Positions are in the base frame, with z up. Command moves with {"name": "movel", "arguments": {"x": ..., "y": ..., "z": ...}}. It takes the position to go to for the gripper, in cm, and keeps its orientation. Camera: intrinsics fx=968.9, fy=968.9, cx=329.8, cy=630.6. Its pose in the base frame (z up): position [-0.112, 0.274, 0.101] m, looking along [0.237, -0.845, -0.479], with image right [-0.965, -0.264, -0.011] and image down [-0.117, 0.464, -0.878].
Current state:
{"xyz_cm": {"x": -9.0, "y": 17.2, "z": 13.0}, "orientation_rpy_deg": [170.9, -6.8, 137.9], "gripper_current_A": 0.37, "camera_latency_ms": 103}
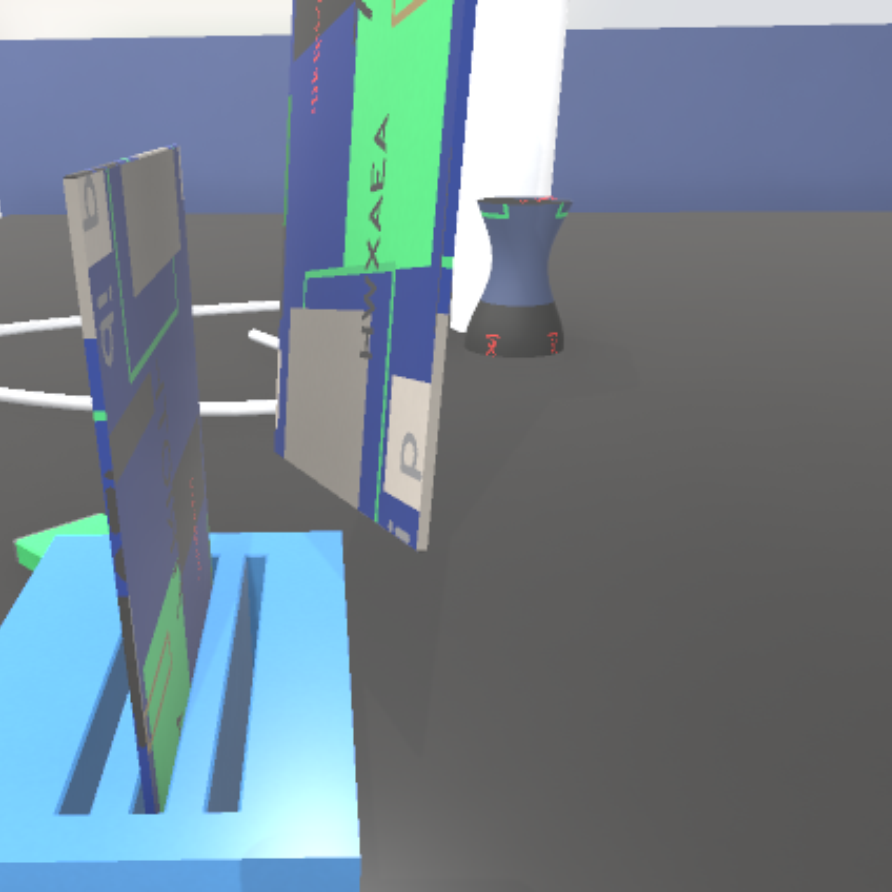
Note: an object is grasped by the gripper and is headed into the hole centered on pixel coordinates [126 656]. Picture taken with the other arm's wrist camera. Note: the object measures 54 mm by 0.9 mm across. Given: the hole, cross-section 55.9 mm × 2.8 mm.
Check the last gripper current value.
0.37 A

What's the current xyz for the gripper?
{"x": -9.0, "y": 17.2, "z": 13.0}

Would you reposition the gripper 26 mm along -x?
{"name": "movel", "arguments": {"x": -11.6, "y": 17.2, "z": 13.0}}

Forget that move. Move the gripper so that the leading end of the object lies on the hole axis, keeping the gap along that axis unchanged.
{"name": "movel", "arguments": {"x": -6.7, "y": 17.7, "z": 13.0}}
